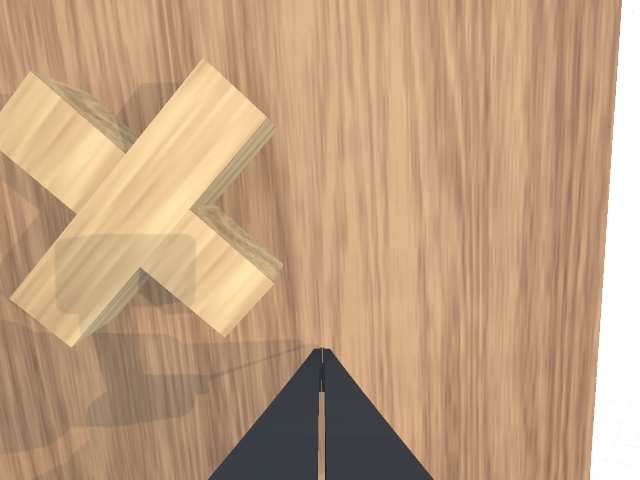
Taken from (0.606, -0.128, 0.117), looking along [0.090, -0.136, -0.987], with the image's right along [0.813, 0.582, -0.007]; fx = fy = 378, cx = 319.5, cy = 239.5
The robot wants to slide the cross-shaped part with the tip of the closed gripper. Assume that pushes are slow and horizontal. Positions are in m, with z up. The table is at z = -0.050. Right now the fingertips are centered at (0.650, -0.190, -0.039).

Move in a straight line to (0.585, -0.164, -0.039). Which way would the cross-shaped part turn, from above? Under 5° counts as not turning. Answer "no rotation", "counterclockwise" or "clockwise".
counterclockwise

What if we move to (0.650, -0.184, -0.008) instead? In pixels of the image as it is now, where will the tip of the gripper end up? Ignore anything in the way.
(331, 377)

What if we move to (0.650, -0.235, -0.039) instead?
(264, 426)

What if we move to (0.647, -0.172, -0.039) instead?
(339, 316)
